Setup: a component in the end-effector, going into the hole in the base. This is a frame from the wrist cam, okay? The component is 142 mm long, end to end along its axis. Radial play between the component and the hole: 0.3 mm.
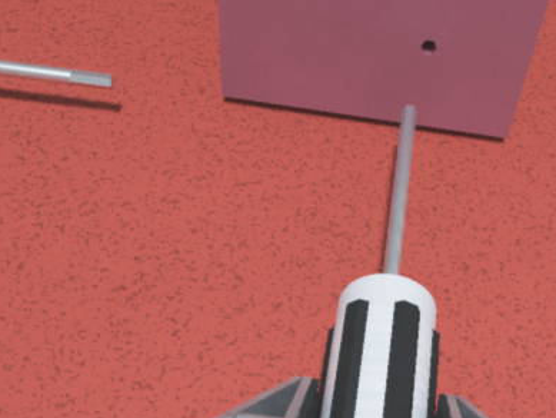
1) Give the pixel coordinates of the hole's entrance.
(428, 47)
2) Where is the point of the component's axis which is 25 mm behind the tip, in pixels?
(402, 174)
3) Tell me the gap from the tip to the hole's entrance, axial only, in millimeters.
15.0
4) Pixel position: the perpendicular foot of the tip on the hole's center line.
(426, 82)
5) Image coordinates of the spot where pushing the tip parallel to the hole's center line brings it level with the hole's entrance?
(411, 75)
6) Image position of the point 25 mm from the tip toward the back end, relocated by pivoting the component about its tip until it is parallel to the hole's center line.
(404, 175)
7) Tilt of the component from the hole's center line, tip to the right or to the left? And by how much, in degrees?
1° right
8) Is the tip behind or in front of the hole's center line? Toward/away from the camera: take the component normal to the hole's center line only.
Behind
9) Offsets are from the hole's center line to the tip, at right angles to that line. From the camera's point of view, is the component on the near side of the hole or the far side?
The far side.
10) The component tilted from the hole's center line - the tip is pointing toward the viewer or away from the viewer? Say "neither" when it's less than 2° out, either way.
neither
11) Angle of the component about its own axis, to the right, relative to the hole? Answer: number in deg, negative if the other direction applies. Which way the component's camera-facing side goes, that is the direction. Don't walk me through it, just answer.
-2
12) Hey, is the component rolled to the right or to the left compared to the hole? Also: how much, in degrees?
2° left
